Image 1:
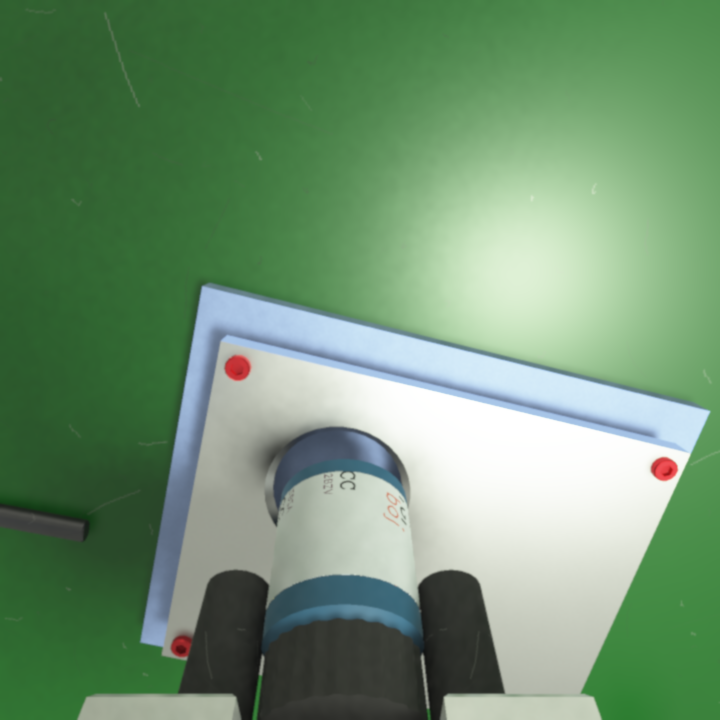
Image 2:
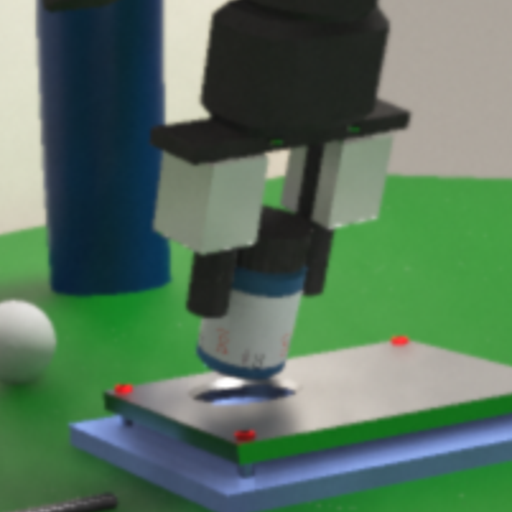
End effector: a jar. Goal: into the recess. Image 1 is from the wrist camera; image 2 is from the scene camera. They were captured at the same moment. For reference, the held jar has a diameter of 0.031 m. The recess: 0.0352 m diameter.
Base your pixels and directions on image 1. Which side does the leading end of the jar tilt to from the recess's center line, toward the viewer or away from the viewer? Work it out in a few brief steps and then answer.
If it were straight, the jar would be seen about 30° from end-on
It's seen about 49° from end-on
Its back end leans 49 - 30 = 19° away from the viewer, so its leading end points toward the viewer
Final answer: Toward
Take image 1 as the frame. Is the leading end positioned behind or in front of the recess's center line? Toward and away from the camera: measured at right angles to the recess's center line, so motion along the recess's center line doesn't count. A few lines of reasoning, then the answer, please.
Image 1: leading end at (343, 497), recess at (337, 494)
Image 2: leading end at (239, 362), recess at (244, 390)
Let g be the gap along the axis, d the offset away from image 1's camera, and s the offset to the right in image 1
s ≈ 1.7 mm
In image 1 it looks 0.8 mm out along the axis: 0.5 g + 0.87 d - 0.01 s = 0.8
In image 2 it looks 9.6 mm out along the axis: 0.98 g - 0.17 d + 0.14 s = 9.6
Solving: g = 8.8 mm, d = -4.1 mm
Final answer: In front
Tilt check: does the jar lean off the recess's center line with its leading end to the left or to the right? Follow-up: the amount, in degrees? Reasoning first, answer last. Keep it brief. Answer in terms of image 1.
Leading end at (343, 497)
30 mm back along its center line: (343, 613)
If it were straight, that would be at (340, 578)
The difference has a component of 4.5 px to the right
At about 5.03 px/mm, that's 4.5 / 5.03 = 0.9 mm
Its back end leans asin(0.9 / 30) = 2° that way, so its leading end points to the left
Final answer: 2° left
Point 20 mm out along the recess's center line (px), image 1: (334, 538)
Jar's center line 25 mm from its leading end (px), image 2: (253, 295)
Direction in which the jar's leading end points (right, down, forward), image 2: [-0.13, 0.81, 0.57]
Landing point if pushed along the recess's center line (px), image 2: (240, 387)
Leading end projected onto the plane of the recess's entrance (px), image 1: (344, 480)
